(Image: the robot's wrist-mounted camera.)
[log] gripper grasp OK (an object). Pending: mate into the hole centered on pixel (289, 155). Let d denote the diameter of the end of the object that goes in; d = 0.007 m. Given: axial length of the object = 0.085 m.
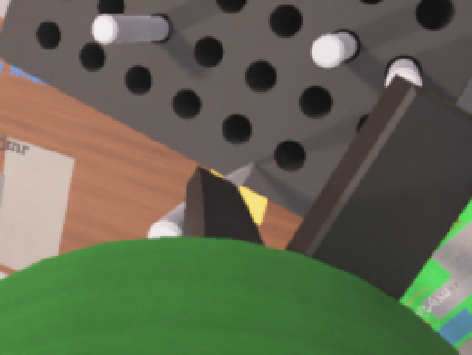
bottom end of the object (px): (253, 164)
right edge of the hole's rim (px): (306, 157)
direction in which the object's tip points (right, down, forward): [0.33, -0.11, 0.94]
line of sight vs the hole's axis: 15°
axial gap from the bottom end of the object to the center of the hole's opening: 1.1 mm
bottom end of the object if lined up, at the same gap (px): (289, 156)
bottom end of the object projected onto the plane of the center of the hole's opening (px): (253, 164)
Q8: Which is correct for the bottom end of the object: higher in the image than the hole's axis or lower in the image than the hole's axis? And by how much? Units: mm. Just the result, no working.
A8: 3.6 mm lower
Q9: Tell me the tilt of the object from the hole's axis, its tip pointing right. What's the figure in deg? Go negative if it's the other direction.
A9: -1
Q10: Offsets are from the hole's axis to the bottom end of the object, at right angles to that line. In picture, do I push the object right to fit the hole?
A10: Yes
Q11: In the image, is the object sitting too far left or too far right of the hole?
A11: Left
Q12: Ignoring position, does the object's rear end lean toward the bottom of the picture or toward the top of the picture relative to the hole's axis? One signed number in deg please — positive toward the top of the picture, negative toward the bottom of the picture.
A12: 2
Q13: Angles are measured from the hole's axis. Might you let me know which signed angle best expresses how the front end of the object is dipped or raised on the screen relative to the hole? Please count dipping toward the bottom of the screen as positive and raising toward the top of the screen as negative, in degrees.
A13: +2°
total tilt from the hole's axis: 2°
